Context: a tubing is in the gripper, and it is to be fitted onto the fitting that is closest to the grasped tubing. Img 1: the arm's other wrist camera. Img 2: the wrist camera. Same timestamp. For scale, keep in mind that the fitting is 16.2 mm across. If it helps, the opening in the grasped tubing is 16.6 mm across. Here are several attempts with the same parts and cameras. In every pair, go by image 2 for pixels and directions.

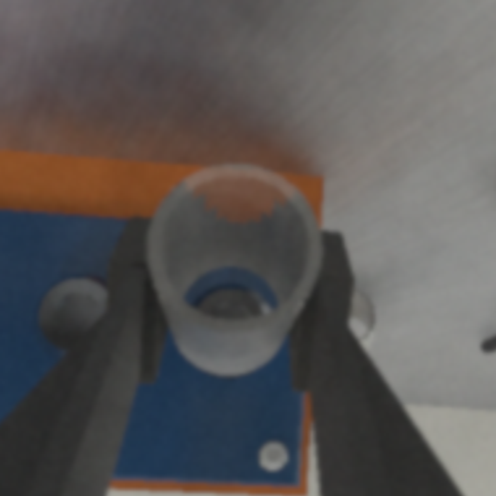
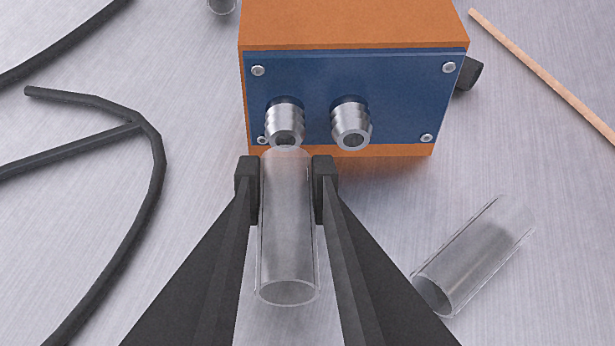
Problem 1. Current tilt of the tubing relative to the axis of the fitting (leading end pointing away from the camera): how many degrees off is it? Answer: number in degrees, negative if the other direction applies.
0
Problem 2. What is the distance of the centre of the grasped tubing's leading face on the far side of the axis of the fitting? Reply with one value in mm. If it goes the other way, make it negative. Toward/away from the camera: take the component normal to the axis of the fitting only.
0.0
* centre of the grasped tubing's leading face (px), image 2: (285, 161)
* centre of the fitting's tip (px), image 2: (285, 141)

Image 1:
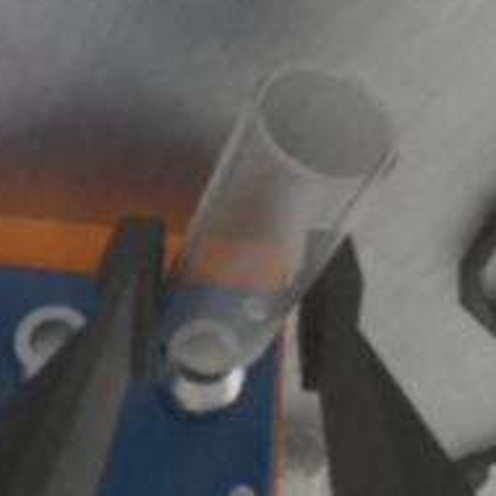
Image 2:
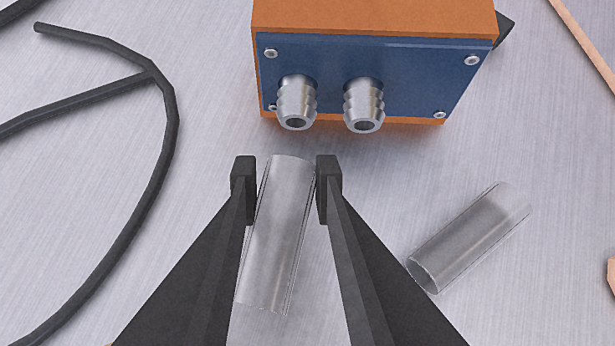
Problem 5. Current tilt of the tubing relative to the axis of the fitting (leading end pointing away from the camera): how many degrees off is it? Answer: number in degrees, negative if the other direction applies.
-5
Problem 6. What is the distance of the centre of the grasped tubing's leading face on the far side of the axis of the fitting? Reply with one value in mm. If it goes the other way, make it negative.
-1.8
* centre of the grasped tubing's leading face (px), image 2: (293, 164)
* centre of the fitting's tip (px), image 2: (295, 122)

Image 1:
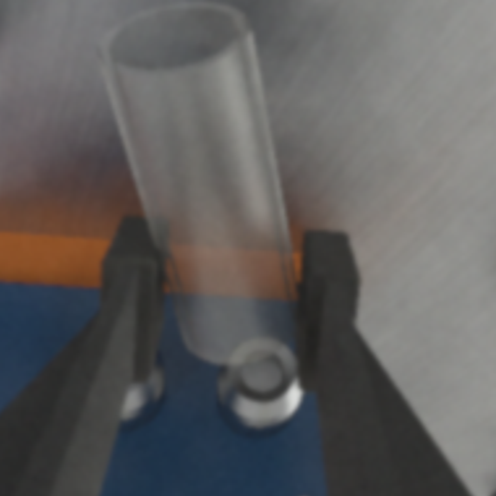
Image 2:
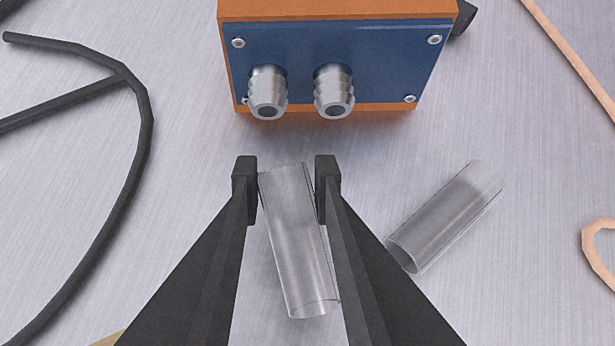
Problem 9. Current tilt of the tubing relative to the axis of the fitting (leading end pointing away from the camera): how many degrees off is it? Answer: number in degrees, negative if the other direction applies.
-22
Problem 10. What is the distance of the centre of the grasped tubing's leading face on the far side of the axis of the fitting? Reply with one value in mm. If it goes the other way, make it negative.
-0.8
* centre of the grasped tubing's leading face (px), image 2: (280, 168)
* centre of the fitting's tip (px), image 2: (267, 111)
